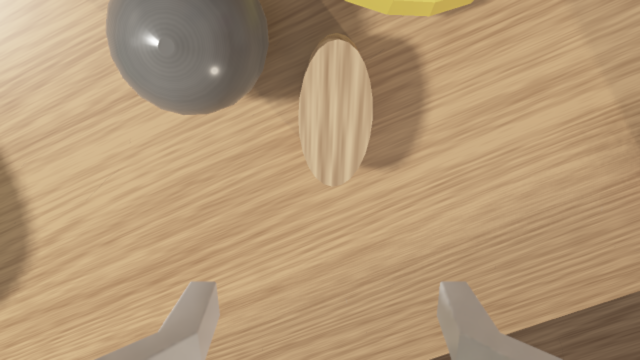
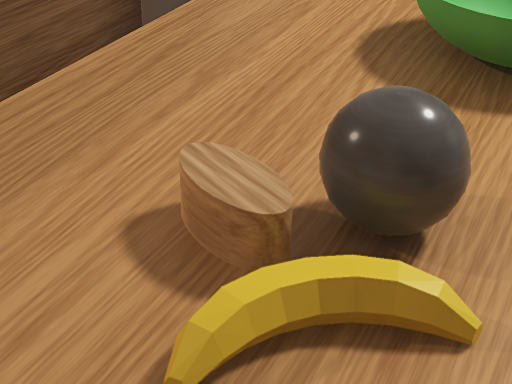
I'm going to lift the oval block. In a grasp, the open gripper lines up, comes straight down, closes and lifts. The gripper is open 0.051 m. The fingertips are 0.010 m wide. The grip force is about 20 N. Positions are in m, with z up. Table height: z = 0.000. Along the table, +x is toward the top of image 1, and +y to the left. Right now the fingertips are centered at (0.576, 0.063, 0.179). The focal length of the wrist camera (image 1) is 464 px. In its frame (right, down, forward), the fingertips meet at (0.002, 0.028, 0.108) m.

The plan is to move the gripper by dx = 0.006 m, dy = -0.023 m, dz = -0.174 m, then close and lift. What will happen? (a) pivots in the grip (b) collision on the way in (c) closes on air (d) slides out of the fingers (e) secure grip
b

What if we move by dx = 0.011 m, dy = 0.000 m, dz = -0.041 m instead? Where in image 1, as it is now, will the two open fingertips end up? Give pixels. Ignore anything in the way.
(242, 187) and (410, 187)

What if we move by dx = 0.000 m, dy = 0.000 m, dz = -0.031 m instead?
(241, 233) and (414, 232)
